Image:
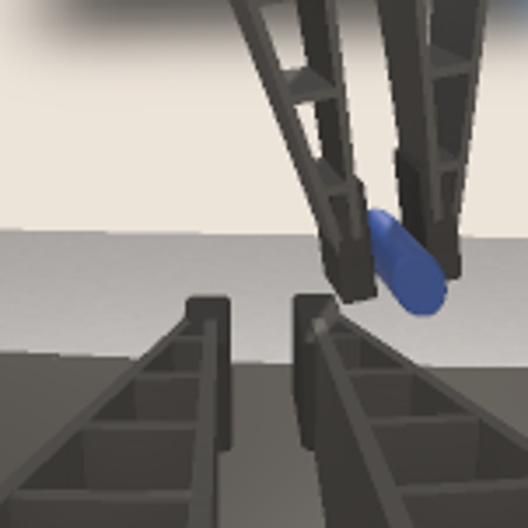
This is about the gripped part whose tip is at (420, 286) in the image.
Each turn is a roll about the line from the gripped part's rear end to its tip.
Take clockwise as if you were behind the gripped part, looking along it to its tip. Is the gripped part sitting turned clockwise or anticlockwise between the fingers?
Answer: Clockwise

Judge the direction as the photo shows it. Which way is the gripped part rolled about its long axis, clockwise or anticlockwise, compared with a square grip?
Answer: Anticlockwise

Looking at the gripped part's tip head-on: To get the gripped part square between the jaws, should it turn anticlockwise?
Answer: No

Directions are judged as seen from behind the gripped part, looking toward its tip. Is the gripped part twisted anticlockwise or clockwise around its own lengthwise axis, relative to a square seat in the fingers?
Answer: Clockwise
